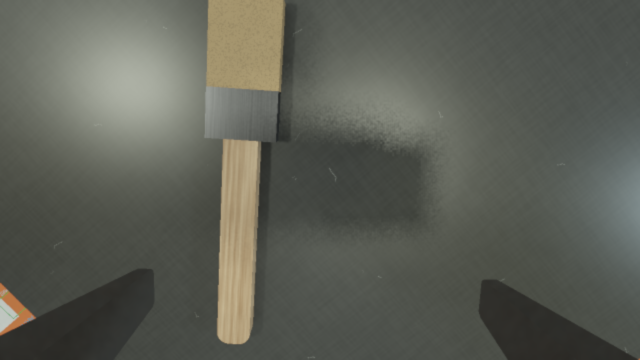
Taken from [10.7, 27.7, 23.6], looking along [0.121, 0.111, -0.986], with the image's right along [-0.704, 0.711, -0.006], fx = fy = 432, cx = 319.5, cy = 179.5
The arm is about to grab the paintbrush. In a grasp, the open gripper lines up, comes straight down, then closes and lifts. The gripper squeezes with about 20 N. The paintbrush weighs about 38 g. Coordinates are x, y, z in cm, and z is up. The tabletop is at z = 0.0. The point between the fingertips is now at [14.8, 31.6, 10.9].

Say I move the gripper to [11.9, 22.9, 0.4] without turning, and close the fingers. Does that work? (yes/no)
yes

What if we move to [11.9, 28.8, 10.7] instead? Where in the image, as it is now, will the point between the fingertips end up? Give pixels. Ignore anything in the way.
[319, 162]

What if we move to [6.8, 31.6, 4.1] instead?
[445, 106]

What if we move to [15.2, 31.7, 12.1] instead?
[309, 323]

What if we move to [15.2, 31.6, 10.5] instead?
[307, 295]
